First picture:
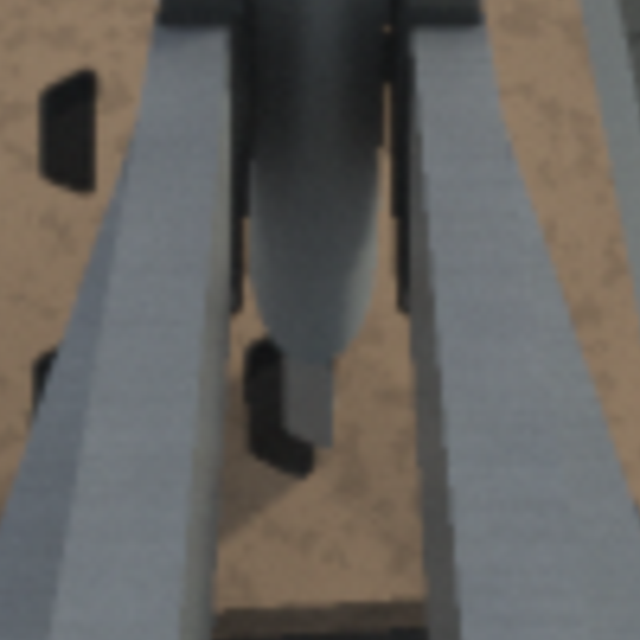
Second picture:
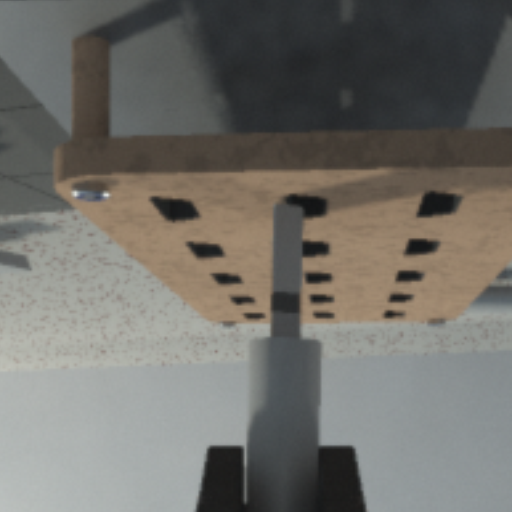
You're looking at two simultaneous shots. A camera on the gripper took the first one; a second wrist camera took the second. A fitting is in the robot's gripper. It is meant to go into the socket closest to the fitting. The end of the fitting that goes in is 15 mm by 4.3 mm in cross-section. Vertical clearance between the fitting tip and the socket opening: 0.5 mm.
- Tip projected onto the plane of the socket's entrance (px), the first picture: [308, 386]
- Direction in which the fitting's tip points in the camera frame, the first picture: [-0.02, 0.75, 0.66]
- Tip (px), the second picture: [288, 212]
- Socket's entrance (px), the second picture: [307, 207]
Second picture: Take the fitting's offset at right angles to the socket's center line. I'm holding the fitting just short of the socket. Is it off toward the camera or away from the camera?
It's off away from the camera.
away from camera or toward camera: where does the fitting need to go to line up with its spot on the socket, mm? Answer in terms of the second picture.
toward camera, 1.3 mm
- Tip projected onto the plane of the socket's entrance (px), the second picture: [288, 209]
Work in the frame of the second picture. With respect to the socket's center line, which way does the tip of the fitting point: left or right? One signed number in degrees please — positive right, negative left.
2
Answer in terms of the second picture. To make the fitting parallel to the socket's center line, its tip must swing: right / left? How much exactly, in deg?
Left, 2°
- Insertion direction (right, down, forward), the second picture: [0.00, -1.00, 0.00]
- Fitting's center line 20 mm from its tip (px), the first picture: [312, 238]
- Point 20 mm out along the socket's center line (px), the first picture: [273, 262]
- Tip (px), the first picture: [308, 383]
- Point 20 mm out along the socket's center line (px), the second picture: [307, 345]
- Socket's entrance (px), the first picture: [277, 398]
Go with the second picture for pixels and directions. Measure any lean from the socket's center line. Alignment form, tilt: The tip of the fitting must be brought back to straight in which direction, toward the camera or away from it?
The tip must be brought back 2° away from the camera.
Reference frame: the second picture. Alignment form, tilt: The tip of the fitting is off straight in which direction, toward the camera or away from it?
The tip is off straight by 2° toward the camera.
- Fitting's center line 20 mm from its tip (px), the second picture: [285, 349]
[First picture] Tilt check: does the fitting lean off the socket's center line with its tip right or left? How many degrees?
Left, 2°
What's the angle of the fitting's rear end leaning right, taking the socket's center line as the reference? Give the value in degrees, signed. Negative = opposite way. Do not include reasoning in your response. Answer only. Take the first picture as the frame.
2
